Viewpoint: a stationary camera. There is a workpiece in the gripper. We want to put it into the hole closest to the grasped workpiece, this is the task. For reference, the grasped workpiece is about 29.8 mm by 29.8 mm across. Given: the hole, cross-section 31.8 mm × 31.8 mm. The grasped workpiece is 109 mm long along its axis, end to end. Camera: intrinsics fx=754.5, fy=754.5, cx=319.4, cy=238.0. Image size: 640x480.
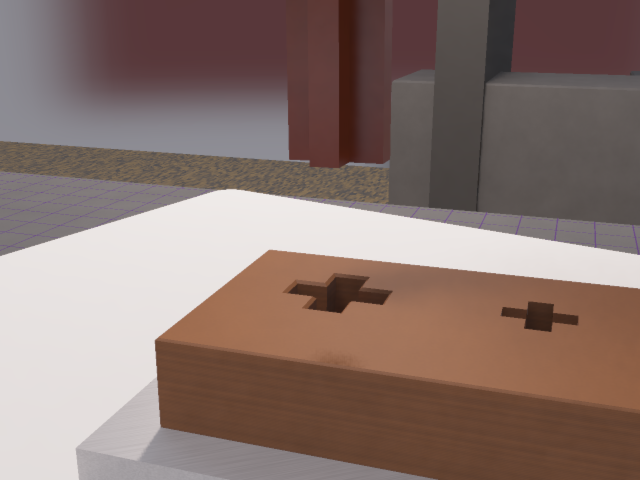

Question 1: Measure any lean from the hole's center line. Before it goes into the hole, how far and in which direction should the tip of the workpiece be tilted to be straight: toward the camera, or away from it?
2° away from the camera
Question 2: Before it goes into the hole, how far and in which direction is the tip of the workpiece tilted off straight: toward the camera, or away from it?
2° toward the camera
